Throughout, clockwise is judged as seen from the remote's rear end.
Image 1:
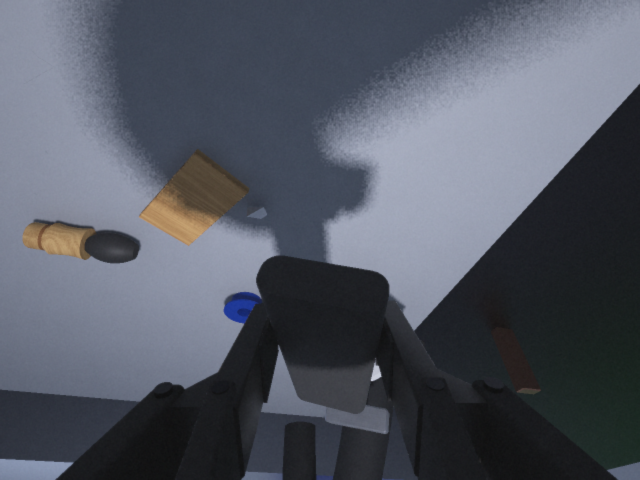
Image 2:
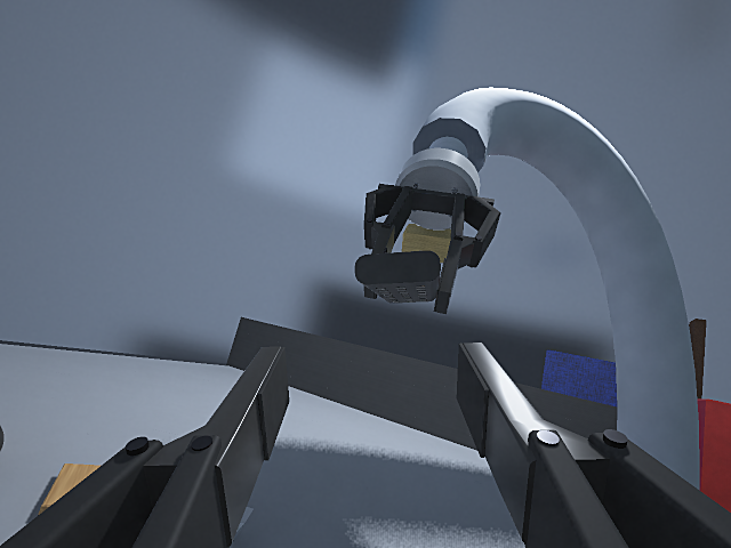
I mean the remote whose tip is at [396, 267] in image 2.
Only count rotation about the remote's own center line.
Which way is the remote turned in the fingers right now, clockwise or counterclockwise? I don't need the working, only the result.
clockwise
